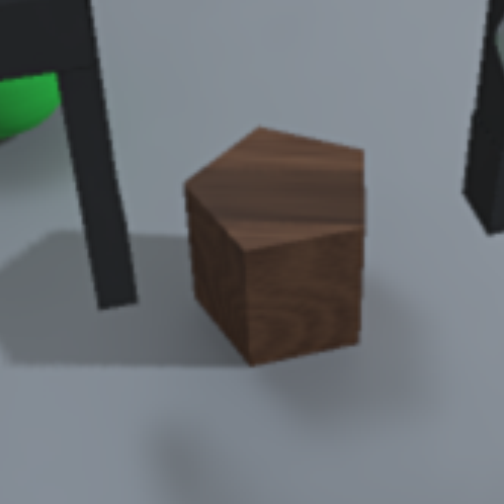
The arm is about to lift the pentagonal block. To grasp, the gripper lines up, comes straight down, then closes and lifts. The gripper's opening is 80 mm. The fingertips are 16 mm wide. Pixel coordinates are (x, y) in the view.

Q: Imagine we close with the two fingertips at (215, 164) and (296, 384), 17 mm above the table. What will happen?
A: It's held firmly, and lifts cleanly.
